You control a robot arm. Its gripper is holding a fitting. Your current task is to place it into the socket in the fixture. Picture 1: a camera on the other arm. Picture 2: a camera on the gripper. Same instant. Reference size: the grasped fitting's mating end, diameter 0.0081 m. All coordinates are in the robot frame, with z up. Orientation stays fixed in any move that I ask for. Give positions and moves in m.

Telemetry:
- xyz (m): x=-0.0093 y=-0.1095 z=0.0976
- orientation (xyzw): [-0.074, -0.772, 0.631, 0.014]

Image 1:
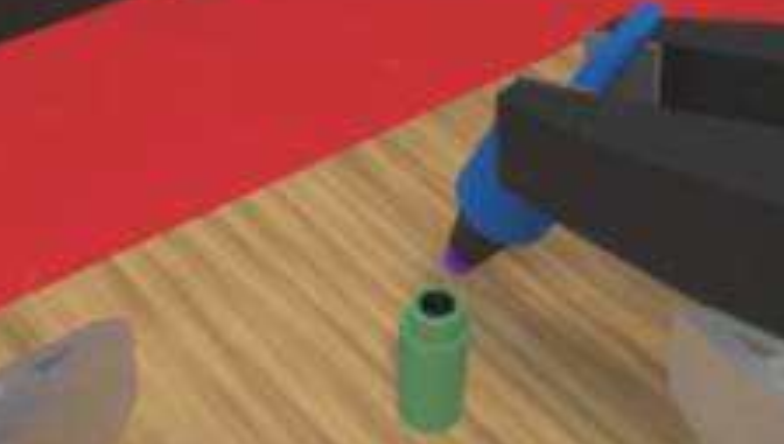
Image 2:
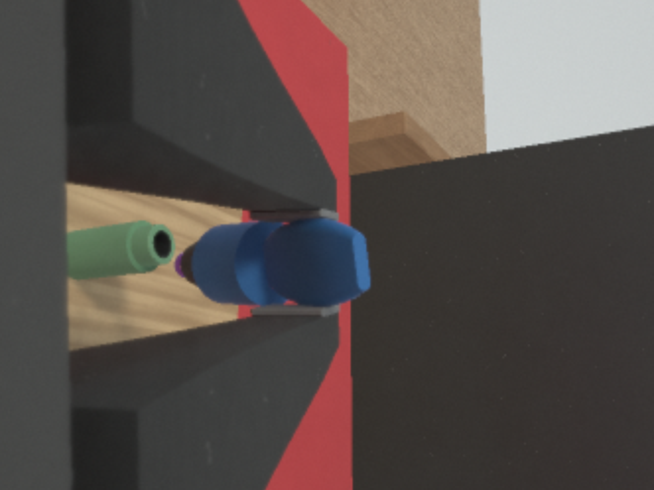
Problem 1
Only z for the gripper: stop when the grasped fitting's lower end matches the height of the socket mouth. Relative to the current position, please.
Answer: x=0.0000 y=0.0000 z=-0.0086
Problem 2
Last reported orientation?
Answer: [-0.074, -0.772, 0.631, 0.014]
